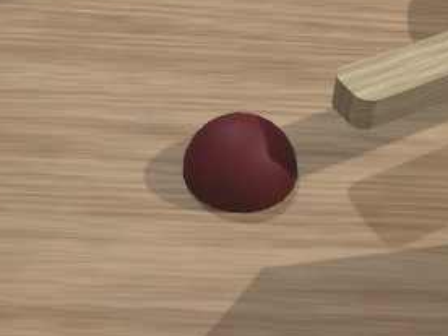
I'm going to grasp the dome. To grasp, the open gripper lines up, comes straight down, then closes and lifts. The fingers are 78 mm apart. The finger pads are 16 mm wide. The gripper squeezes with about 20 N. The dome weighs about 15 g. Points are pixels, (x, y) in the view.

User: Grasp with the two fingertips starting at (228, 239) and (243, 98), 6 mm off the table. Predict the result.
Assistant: It's held firmly, and lifts cleanly.
